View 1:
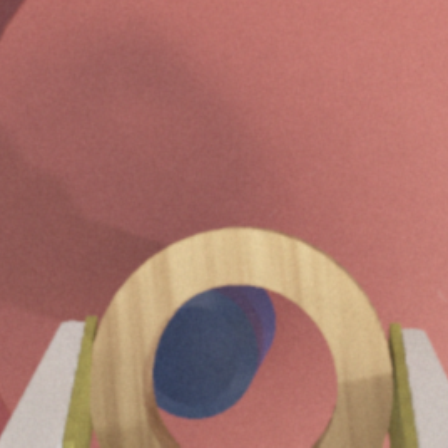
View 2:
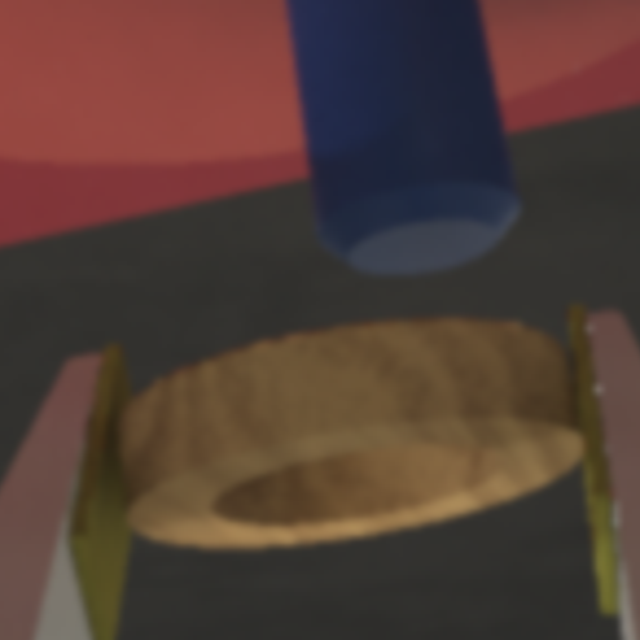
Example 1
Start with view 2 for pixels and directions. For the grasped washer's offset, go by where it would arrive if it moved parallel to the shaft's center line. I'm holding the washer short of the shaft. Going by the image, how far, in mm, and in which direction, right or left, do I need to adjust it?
7.2 mm, right
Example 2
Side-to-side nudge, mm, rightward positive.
7.2 mm
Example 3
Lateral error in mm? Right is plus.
-7.2 mm
